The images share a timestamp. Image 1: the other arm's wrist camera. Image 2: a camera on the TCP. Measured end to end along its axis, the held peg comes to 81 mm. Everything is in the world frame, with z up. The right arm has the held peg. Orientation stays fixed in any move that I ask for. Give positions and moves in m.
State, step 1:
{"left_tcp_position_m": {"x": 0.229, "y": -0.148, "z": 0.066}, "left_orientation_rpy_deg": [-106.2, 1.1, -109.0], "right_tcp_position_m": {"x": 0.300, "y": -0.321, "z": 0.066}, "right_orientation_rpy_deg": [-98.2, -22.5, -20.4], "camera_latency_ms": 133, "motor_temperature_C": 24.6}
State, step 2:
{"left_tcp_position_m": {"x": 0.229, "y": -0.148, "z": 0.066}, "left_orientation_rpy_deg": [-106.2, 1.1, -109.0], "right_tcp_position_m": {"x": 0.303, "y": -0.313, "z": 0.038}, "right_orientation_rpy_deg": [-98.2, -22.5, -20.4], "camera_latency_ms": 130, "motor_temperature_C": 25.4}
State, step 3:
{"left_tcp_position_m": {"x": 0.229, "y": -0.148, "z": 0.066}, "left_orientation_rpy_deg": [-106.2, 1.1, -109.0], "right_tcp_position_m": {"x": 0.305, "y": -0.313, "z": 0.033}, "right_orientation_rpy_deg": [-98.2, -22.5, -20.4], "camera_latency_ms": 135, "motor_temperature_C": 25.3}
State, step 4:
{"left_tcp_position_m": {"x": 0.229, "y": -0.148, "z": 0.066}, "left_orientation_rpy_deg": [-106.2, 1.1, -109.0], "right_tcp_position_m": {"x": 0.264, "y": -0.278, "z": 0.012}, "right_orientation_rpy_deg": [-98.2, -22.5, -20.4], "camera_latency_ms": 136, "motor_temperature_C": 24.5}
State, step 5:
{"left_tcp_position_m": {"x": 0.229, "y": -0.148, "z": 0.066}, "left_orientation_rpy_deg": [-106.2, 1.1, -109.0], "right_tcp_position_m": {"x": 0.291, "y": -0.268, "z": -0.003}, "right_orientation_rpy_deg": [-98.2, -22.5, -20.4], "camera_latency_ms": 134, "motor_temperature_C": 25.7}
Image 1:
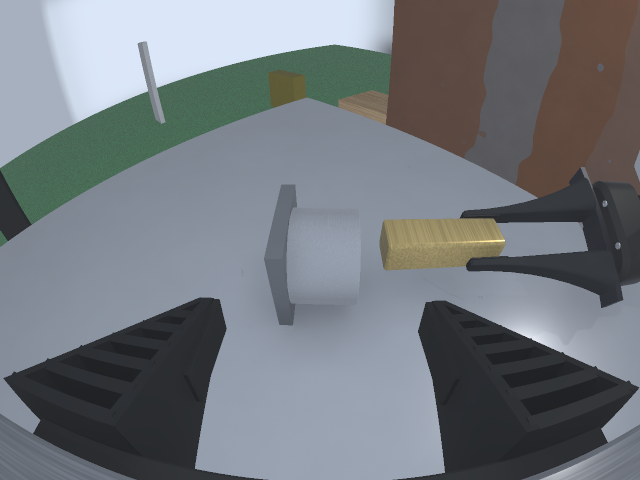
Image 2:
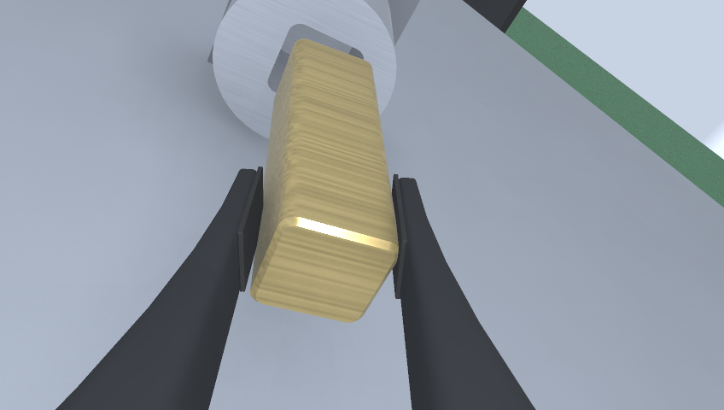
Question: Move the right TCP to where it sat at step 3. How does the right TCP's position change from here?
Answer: {"x": 0.014, "y": -0.045, "z": 0.036}
